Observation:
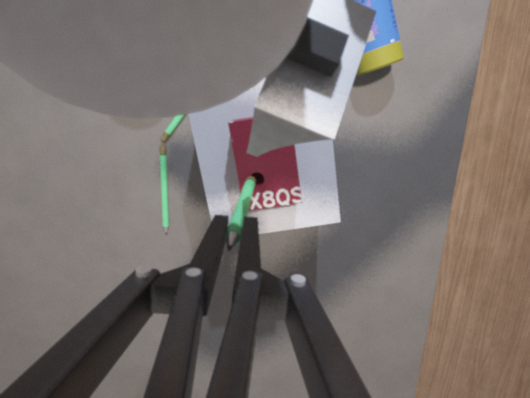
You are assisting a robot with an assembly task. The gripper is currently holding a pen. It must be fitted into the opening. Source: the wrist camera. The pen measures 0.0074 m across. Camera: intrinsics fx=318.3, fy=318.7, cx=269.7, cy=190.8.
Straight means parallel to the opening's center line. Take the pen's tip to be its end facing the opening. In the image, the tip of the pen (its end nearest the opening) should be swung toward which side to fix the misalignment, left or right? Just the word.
left
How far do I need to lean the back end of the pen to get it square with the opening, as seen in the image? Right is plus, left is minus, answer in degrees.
2°
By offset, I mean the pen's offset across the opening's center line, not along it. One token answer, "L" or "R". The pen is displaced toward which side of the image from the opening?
L
